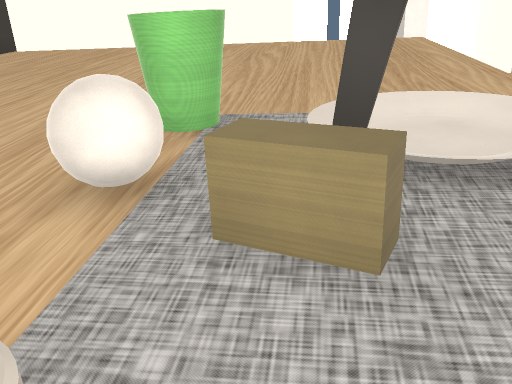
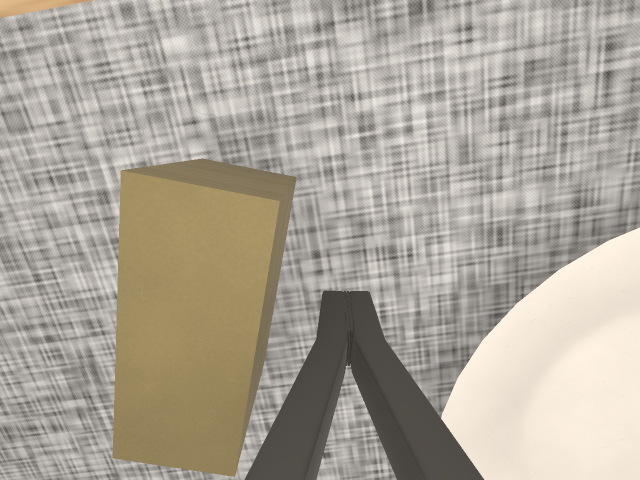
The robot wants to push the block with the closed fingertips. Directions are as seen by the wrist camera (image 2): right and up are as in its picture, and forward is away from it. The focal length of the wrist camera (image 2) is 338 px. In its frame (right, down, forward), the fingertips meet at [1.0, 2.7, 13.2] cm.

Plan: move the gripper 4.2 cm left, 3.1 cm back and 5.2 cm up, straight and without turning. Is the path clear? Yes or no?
No

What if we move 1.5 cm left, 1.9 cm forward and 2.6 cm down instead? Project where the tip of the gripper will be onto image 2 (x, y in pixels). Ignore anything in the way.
[307, 359]

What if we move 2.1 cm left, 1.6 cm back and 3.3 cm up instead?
[288, 221]

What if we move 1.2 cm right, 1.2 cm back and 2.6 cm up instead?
[381, 240]
